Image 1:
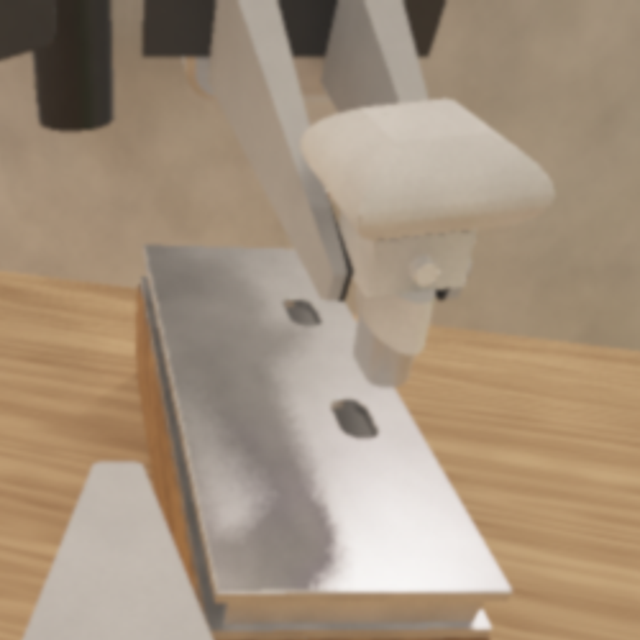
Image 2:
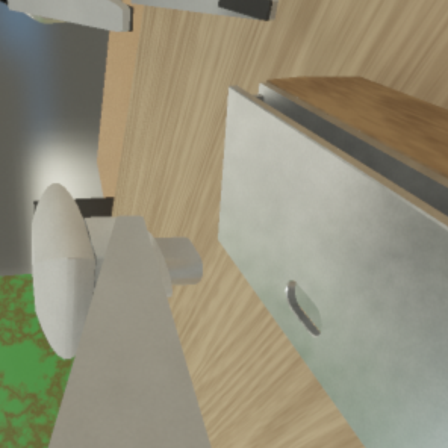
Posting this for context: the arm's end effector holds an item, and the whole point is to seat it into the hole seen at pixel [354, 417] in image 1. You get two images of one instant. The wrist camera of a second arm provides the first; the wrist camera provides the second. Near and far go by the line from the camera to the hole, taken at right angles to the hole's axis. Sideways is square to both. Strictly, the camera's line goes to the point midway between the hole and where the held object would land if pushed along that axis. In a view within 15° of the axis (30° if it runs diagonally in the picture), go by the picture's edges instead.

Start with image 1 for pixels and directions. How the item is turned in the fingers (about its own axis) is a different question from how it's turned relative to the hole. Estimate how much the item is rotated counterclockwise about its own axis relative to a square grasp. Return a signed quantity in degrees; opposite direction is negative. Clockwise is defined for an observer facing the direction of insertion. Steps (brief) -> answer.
Across its tip, its midline runs from (360, 368) to (399, 364)
Square in the fingers, that would run from (360, 368) to (399, 364)
So it's rolled about 0°
Final answer: 0
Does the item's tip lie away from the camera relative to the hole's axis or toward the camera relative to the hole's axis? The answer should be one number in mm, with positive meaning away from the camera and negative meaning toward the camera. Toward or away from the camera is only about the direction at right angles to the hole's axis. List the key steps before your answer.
Image 1: tip at (379, 366), hole at (354, 417)
Image 2: tip at (192, 259), hole at (302, 307)
Let g be the gap along the axis, d the offset away from image 1's camera, and s the offset to the right in image 1
s ≈ 2.3 mm
In image 1 it looks 12.2 mm out along the axis: 0.87 g + 0.49 d = 12.2
In image 2 it looks -20.9 mm across the axis (down is positive): 0.93 d + 0.37 s = -20.9
Solving: g = 27.2 mm, d = -23.4 mm
Final answer: -23.4
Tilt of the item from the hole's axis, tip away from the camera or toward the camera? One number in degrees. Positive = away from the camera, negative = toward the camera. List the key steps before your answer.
Tip at (379, 366)
30 mm back along its center line: (403, 231)
If it were straight, that would be at (423, 230)
The difference has a component of 2.7 px toward the camera
At about 1.75 px/mm, that's 2.7 / 1.75 = 1.5 mm
Its back end leans asin(1.5 / 30) = 3° that way, so its tip points away from the camera
Final answer: 3
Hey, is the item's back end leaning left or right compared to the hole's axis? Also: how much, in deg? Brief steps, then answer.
Tip at (379, 366)
30 mm back along its center line: (403, 231)
If it were straight, that would be at (423, 230)
The difference has a component of 18.9 px left
At about 5.08 px/mm, that's 18.9 / 5.08 = 3.7 mm
Its back end leans asin(3.7 / 30) = 7° that way, so its tip points right
Final answer: left, 7°
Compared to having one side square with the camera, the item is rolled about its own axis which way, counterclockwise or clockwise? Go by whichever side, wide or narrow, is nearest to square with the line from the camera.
counterclockwise
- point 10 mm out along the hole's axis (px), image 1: (364, 385)
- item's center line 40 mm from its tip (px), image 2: (67, 264)
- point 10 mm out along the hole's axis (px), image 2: (271, 313)
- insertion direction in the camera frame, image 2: [0.98, -0.15, 0.15]
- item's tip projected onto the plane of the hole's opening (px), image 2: (272, 247)
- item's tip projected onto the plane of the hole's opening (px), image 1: (348, 465)
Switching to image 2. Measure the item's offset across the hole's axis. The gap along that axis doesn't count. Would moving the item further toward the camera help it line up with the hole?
Yes
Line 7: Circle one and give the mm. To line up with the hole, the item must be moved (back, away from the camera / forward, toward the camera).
Forward, toward the camera, 12.4 mm
